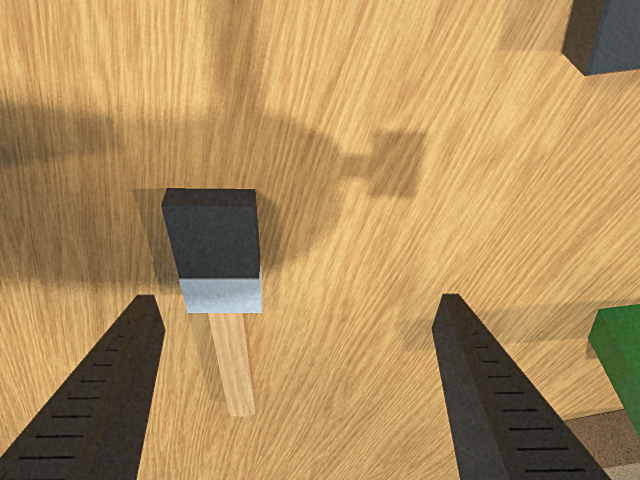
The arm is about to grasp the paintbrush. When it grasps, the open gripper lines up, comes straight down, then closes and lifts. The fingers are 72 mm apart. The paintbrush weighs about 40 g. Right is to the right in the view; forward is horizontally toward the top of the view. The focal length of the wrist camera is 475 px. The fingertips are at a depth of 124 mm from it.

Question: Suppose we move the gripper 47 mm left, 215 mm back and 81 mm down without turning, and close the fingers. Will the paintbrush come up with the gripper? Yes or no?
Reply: Yes

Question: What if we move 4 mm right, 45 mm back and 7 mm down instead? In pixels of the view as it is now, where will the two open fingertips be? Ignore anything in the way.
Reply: (206, 380) and (420, 378)

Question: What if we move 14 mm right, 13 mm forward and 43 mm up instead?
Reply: (173, 460) and (577, 453)

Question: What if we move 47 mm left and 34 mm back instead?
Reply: (31, 384) and (268, 382)

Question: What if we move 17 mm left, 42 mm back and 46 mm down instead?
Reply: (165, 286) and (351, 285)

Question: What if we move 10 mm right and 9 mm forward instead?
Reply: (191, 290) and (480, 289)

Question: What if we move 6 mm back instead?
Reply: (165, 327) and (432, 325)

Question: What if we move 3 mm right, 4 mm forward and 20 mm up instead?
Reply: (150, 374) and (471, 370)

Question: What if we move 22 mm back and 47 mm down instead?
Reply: (202, 246) and (400, 246)
